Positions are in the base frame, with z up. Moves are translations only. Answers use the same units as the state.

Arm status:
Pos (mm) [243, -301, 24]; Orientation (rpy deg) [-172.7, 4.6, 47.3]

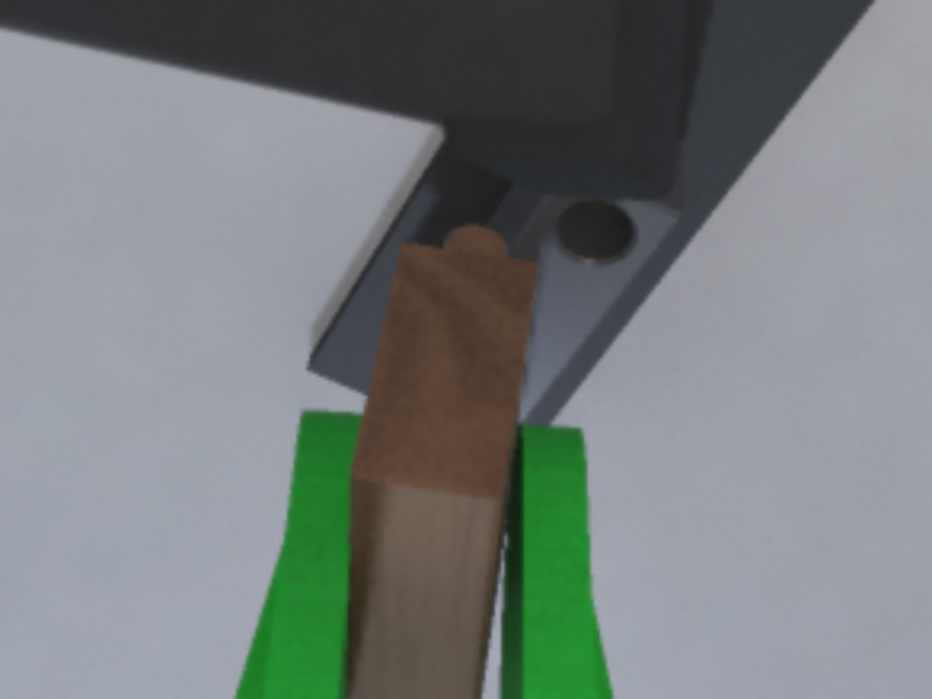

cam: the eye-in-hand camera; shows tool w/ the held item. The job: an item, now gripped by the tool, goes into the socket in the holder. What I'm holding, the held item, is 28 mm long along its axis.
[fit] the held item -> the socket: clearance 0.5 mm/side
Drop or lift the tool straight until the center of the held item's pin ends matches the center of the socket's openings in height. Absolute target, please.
[243, -301, 22]
